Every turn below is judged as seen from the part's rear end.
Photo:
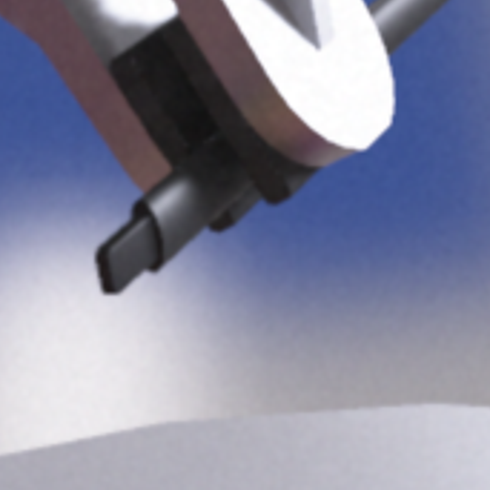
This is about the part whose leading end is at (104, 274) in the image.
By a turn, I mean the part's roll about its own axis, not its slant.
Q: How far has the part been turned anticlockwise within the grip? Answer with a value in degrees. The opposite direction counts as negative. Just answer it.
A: 25
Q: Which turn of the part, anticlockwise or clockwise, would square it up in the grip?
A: clockwise
